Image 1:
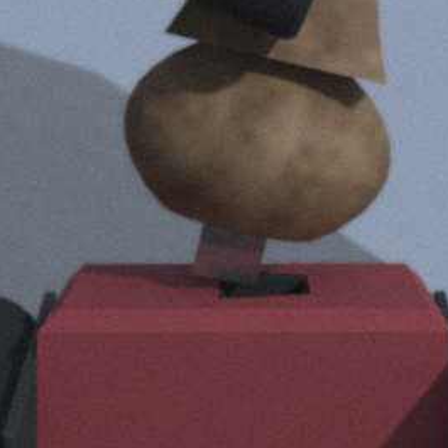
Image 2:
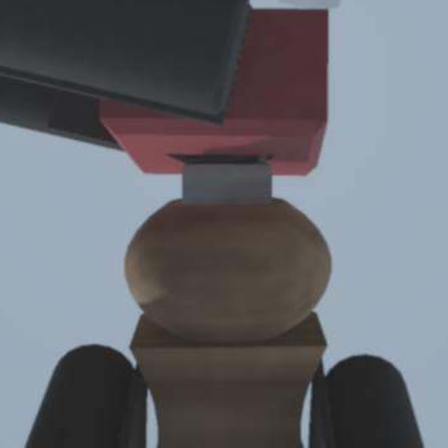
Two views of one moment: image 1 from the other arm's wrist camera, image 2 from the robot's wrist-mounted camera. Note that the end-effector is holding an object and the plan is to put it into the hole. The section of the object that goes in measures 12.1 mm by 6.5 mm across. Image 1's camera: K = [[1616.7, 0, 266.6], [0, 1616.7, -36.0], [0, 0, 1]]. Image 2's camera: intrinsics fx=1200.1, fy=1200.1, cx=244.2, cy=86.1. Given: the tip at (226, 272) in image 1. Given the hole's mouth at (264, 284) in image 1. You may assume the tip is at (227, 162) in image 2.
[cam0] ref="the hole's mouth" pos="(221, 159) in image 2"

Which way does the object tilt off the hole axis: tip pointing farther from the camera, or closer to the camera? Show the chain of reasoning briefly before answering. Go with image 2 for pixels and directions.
If it were straight, the object would be seen about 81° from end-on
It's seen about 95° from end-on
Its rear end leans 95 - 81 = 14° farther from the camera, so its tip points closer to the camera
So: closer
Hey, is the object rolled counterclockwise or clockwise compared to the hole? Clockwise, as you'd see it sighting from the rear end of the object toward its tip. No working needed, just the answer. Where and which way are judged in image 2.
clockwise
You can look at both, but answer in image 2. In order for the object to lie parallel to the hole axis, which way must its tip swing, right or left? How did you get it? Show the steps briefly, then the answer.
Tip at (227, 162)
30 mm back along its center line: (229, 380)
If it were straight, that would be at (222, 388)
The difference has a component of 6.5 px right
At about 7.44 px/mm, that's 6.5 / 7.44 = 0.9 mm
Its rear end leans asin(0.9 / 30) = 2° that way, so its tip points left
So: right
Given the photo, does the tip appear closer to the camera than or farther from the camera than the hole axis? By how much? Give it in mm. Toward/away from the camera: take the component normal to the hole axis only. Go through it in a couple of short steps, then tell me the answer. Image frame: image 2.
Image 2: tip at (227, 162), hole at (221, 159)
Image 1: tip at (226, 272), hole at (264, 284)
Let g be the gap along the axis, d the offset away from image 2's camera, and s the offset to the right in image 2
s ≈ 0.7 mm
In image 2 it looks 0.4 mm out along the axis: 0.99 g + 0.15 d = 0.4
In image 1 it looks -3.9 mm across the axis (right is positive): 1.0 d + 0.03 s = -3.9
Solving: g = 1.0 mm, d = -3.9 mm
So: closer, 3.9 mm
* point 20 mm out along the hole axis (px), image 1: (264, 88)
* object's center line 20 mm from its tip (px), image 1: (270, 83)
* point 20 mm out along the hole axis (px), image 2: (218, 304)
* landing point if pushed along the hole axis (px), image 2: (227, 155)
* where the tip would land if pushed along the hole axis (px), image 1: (226, 282)
